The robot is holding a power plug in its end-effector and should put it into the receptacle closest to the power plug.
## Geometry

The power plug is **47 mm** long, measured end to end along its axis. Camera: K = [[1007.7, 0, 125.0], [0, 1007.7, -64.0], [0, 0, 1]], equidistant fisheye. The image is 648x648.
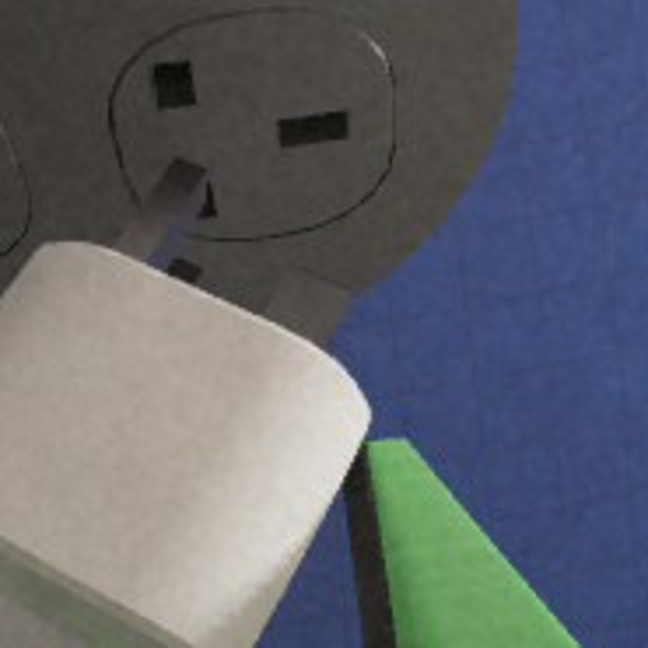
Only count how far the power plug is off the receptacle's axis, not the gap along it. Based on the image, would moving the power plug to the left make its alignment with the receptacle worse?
Yes

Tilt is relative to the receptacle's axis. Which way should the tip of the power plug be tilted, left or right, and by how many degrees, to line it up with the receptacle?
Left, 31 degrees

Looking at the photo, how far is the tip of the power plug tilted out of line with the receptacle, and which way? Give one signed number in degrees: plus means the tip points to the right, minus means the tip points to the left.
31°

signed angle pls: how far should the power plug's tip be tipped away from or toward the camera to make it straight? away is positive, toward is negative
+3°

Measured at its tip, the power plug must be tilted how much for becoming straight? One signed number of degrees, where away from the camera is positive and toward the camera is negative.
+3°

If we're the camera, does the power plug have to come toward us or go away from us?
toward us

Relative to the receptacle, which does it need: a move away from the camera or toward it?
toward

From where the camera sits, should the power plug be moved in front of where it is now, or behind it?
in front

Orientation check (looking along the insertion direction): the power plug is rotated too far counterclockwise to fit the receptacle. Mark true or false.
False

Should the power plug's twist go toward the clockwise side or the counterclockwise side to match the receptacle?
counterclockwise

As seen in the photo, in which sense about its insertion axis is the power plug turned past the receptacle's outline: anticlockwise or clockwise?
clockwise
